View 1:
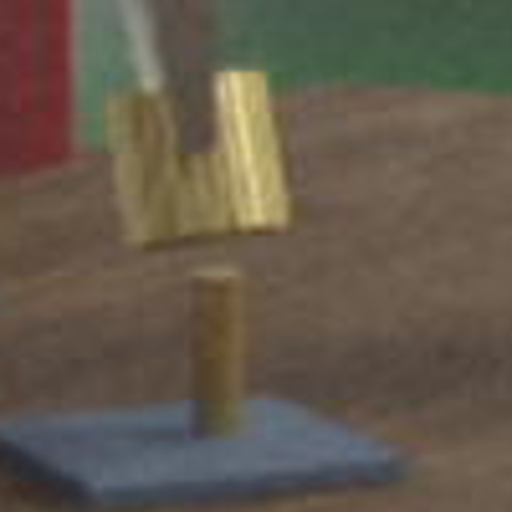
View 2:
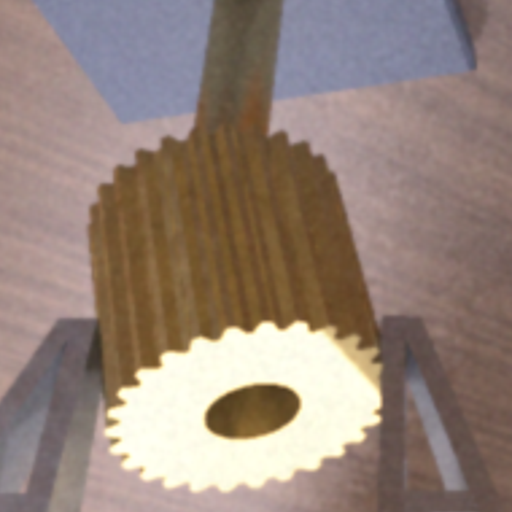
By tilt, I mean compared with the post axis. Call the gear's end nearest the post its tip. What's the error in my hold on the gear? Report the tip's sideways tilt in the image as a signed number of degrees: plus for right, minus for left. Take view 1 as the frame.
9°

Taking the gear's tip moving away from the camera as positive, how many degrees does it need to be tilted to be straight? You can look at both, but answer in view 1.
14°

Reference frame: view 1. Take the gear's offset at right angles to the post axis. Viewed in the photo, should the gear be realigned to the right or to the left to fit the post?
Right

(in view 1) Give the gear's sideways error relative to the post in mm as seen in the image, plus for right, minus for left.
-1.2 mm
